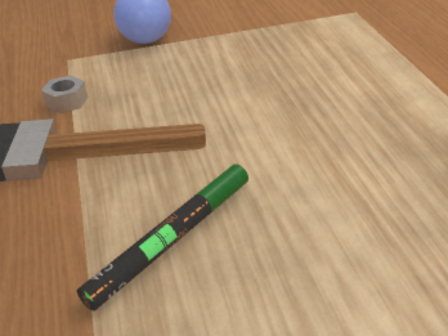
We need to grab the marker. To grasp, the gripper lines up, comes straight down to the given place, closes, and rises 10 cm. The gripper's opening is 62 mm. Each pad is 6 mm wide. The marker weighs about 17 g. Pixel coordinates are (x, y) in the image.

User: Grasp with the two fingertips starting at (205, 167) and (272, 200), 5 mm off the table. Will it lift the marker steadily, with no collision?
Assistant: Yes
